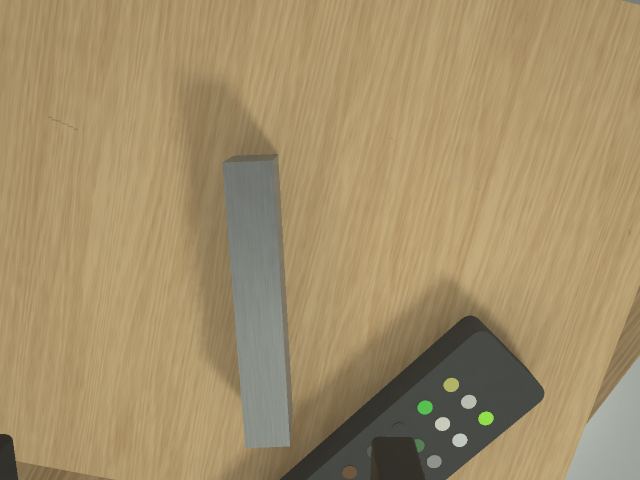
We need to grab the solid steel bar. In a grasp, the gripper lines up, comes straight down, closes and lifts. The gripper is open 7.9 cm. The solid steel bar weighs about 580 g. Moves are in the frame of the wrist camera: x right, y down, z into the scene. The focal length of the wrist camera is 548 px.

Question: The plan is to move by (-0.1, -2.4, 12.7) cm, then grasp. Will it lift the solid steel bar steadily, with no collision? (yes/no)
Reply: yes
